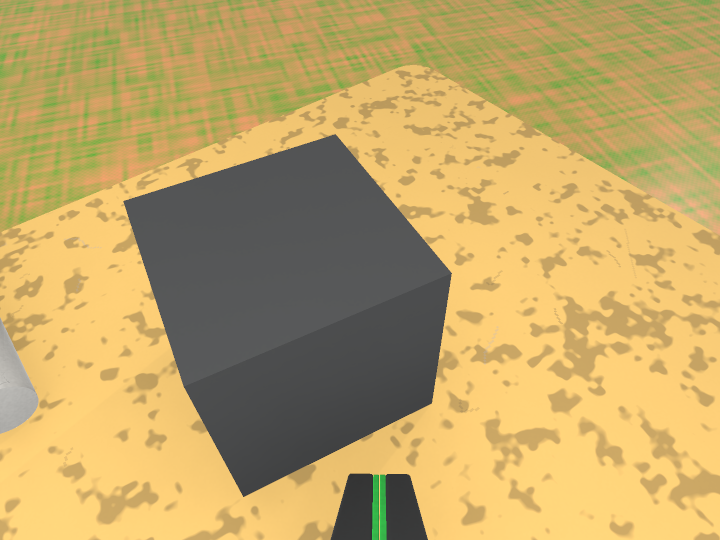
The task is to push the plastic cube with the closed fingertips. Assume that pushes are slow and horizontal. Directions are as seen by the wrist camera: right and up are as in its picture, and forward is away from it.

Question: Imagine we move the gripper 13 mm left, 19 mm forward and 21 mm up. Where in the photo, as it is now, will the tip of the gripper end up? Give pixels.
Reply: (323, 394)

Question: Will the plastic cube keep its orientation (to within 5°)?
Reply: Yes.
